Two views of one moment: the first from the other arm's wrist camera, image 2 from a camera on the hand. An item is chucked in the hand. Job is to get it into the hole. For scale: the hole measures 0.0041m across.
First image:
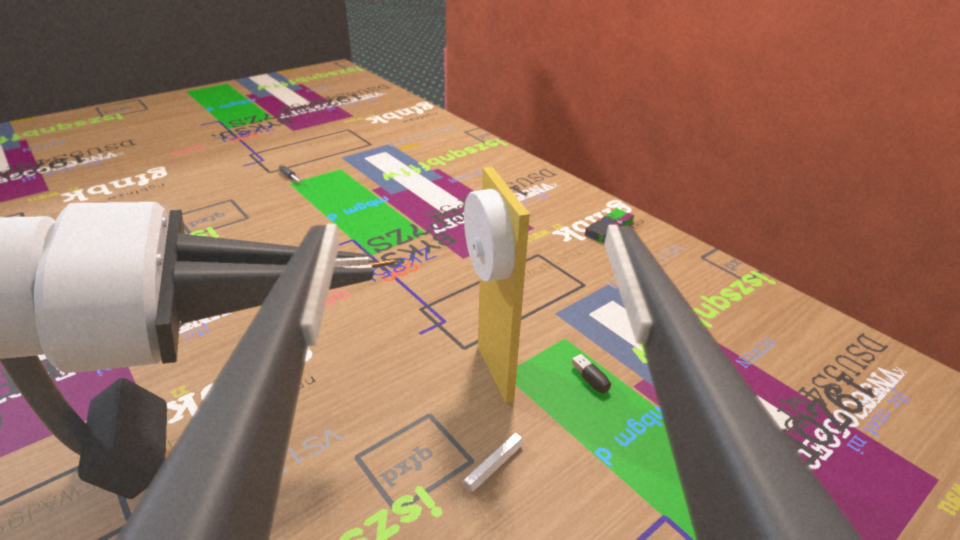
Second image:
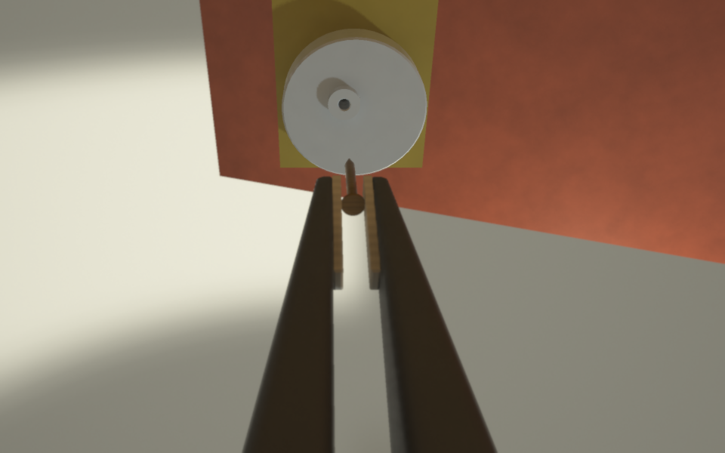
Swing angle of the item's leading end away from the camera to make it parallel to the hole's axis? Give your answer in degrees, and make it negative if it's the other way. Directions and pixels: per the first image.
0
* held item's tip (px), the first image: (398, 261)
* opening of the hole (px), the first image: (474, 247)
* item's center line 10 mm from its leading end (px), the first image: (381, 264)
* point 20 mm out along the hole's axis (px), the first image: (440, 253)
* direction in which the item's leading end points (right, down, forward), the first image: [0.95, -0.17, 0.28]
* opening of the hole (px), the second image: (344, 104)
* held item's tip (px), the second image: (349, 158)
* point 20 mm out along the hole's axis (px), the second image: (346, 127)
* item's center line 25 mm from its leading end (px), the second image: (352, 202)
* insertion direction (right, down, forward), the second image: [-0.05, -0.53, 0.85]
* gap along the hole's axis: 0.044 m
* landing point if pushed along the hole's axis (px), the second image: (344, 103)
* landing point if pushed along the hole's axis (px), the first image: (474, 248)
